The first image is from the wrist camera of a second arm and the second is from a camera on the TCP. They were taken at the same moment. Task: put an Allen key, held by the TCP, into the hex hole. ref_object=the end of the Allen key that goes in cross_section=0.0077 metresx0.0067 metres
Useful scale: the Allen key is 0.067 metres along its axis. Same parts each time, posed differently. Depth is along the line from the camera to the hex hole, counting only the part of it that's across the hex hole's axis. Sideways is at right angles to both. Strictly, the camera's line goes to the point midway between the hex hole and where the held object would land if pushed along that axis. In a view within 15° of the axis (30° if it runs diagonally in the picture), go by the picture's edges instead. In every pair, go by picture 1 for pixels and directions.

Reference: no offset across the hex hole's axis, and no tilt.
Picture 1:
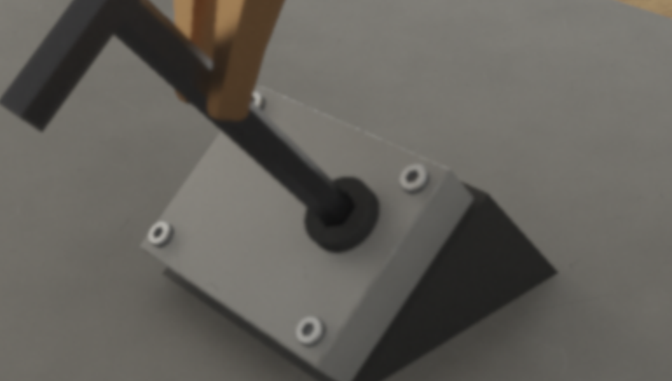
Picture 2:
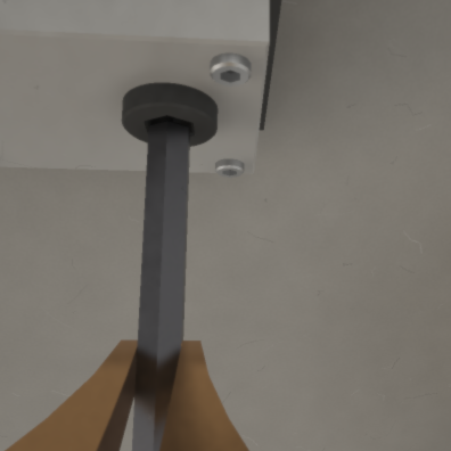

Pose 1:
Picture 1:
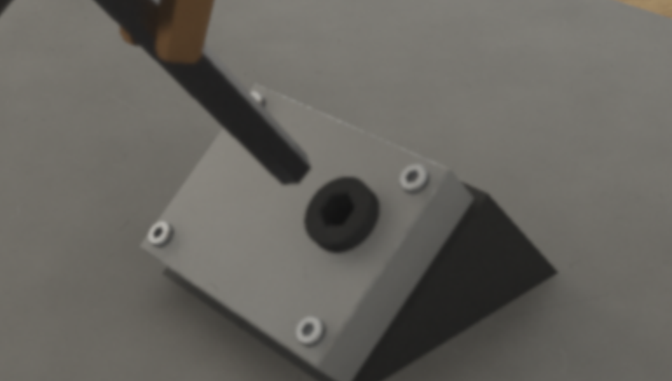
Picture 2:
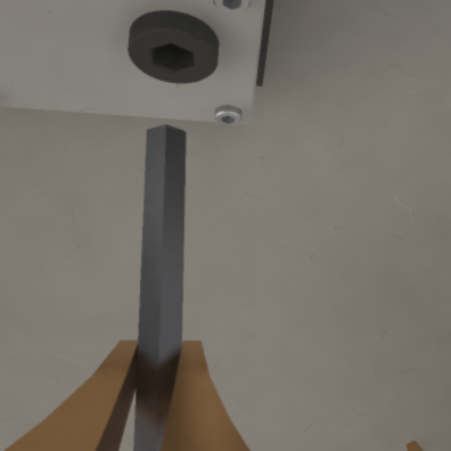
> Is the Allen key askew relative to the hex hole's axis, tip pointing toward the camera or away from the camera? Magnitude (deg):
Away, 3 deg
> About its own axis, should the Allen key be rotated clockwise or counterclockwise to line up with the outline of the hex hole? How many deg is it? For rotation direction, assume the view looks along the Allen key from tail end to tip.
Counterclockwise, 3 deg
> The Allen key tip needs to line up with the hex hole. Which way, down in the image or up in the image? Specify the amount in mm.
0 mm
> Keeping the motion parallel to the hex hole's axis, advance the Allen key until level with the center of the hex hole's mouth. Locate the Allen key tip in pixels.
[336, 209]

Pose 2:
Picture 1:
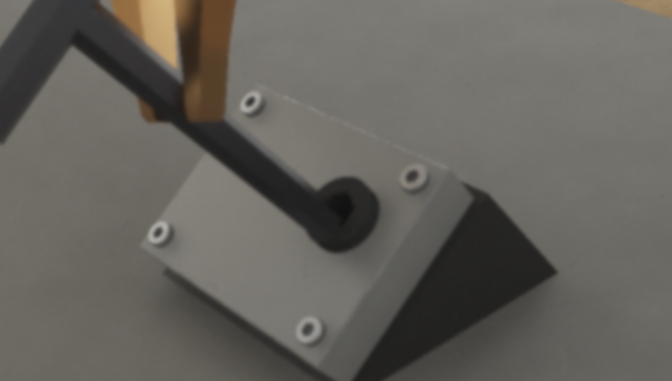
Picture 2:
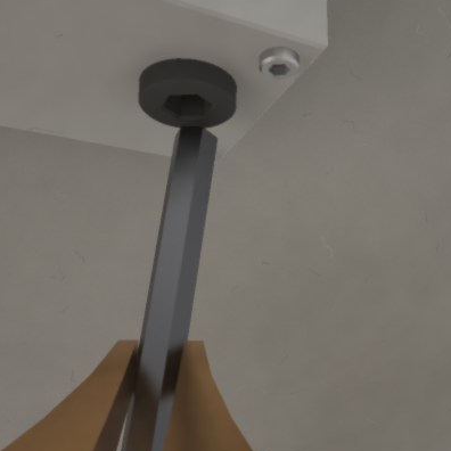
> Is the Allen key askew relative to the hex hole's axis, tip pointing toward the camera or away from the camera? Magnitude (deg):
Toward, 7 deg
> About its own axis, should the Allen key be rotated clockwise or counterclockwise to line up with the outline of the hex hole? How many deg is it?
Clockwise, 2 deg
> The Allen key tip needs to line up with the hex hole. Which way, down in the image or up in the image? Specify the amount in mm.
Up, 3 mm
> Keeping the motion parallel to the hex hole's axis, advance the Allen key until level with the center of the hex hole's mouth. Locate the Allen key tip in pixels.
[334, 230]

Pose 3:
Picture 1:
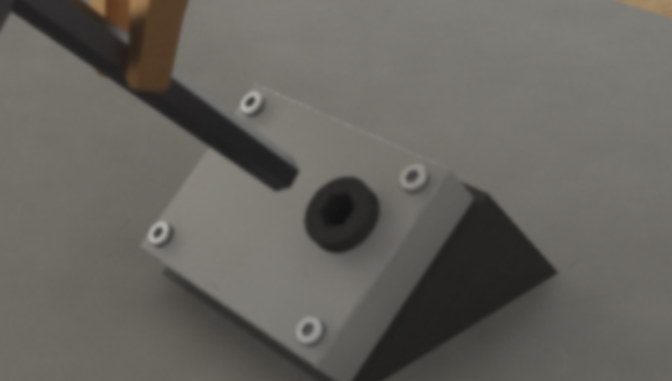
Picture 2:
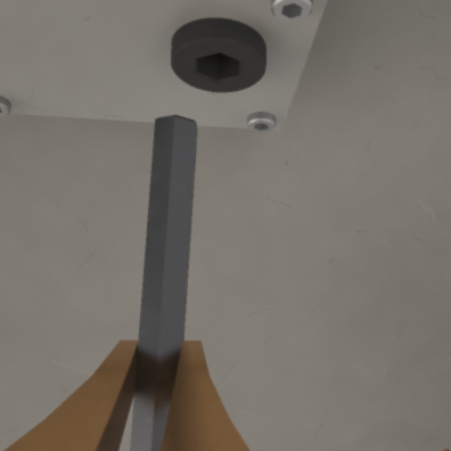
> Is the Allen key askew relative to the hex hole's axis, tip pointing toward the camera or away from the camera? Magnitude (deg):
Toward, 1 deg
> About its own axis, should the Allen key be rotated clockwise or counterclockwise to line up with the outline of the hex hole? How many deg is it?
Clockwise, 3 deg
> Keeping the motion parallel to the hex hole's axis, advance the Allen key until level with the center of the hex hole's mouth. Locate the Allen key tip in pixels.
[313, 201]

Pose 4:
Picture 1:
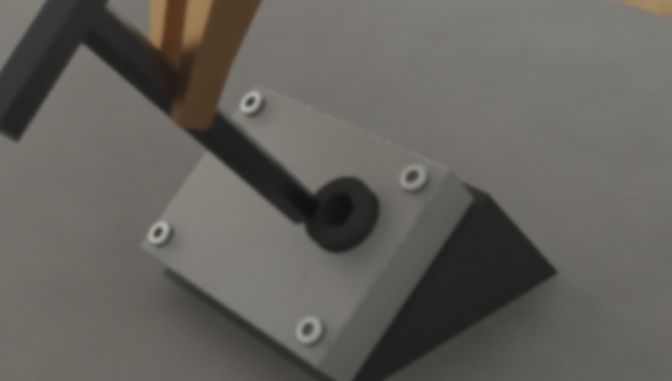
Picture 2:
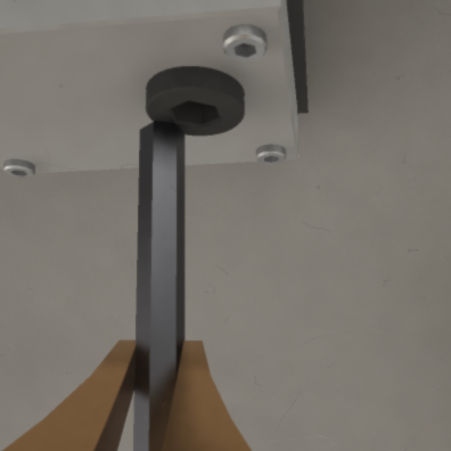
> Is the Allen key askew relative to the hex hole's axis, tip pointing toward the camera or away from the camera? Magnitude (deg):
Away, 1 deg
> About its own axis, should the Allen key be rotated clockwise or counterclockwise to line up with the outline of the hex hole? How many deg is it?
Clockwise, 6 deg
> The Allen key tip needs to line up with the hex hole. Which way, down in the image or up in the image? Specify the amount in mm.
Up, 4 mm
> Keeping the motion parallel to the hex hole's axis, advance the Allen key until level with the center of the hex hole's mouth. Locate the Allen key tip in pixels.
[306, 211]

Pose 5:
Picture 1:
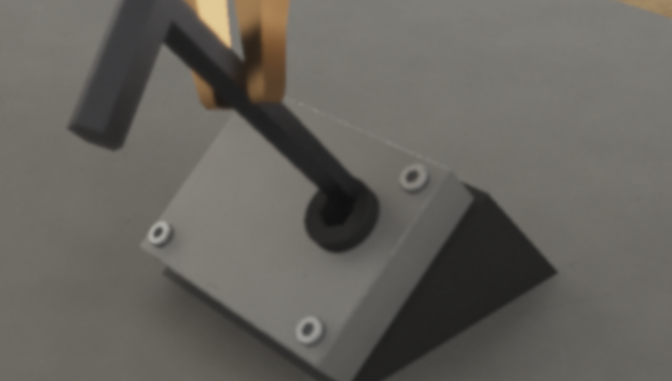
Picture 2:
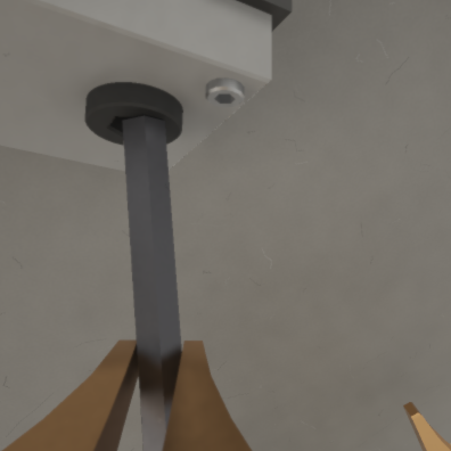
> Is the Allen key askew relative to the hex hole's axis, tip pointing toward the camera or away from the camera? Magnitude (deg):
Away, 8 deg
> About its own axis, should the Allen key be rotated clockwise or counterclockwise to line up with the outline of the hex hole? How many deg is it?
Clockwise, 18 deg
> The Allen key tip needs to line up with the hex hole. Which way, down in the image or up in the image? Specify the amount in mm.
Down, 4 mm
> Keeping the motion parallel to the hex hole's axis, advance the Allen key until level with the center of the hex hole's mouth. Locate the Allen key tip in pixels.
[347, 194]
